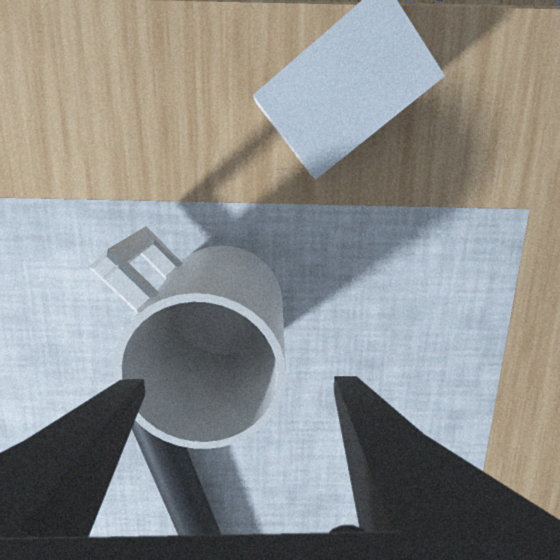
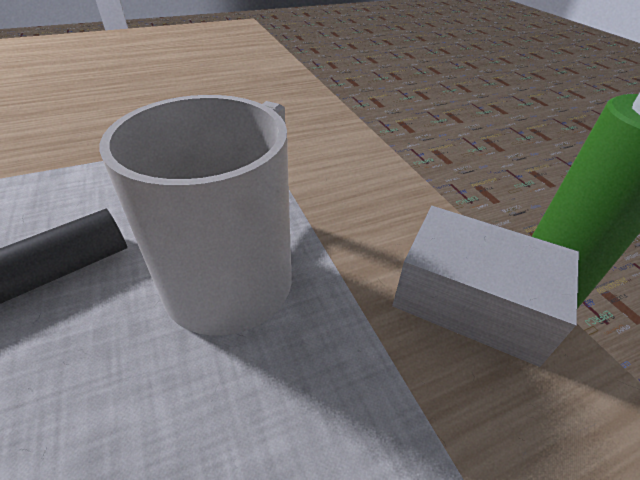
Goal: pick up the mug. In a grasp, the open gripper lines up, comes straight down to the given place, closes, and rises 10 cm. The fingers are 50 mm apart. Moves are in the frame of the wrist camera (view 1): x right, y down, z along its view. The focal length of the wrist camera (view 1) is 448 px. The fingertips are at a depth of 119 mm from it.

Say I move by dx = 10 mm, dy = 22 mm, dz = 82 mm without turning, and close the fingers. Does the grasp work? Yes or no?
Yes

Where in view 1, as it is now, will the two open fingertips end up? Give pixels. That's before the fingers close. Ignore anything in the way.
(222, 391) and (333, 389)

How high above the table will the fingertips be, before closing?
84 mm

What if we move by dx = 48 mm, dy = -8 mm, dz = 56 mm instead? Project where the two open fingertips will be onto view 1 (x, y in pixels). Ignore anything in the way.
(311, 330) and (439, 328)

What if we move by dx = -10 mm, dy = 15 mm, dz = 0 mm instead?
(105, 443) and (294, 440)

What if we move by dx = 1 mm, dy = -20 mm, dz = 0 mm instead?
(149, 309) and (338, 307)

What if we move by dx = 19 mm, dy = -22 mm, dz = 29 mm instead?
(228, 298) and (379, 296)

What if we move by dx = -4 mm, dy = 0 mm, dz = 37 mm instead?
(165, 361) and (309, 359)

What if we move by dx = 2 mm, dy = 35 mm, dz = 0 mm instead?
(153, 519) and (342, 516)

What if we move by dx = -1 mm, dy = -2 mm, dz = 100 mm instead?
(205, 332) and (307, 331)

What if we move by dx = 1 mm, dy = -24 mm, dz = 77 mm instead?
(200, 289) and (315, 288)
